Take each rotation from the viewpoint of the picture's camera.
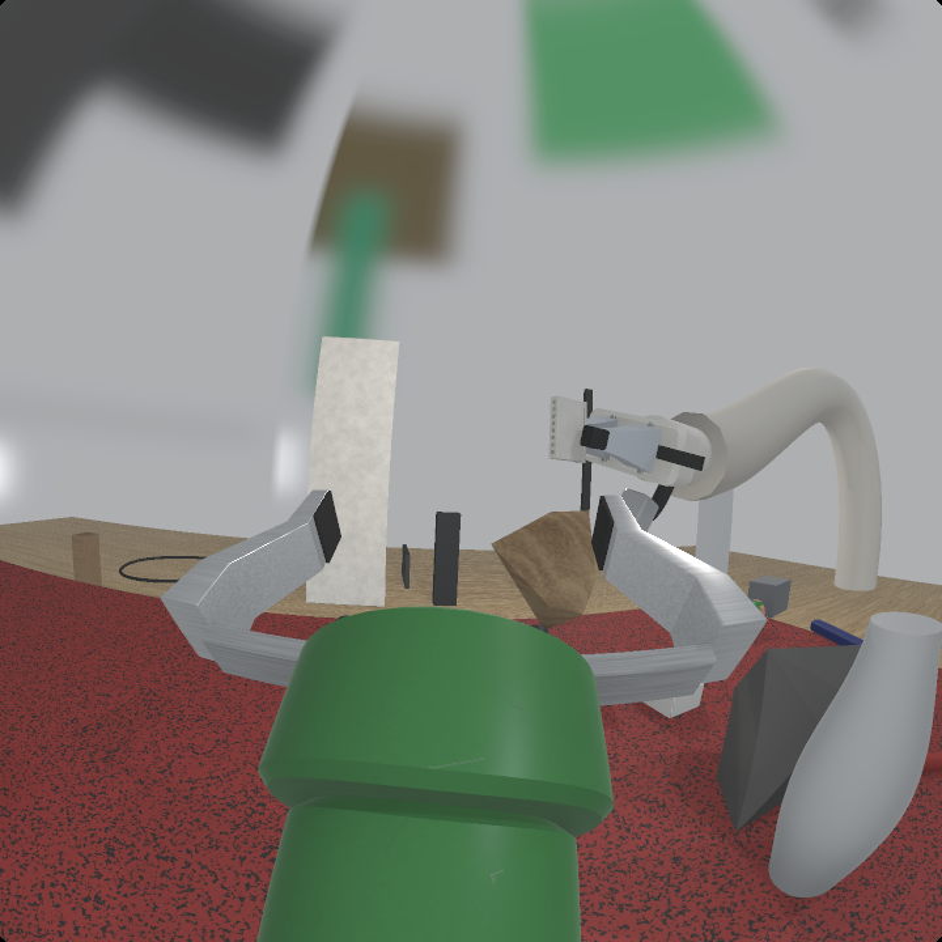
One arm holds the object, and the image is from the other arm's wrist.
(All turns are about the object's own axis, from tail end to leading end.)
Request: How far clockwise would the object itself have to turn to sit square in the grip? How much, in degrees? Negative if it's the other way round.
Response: 14
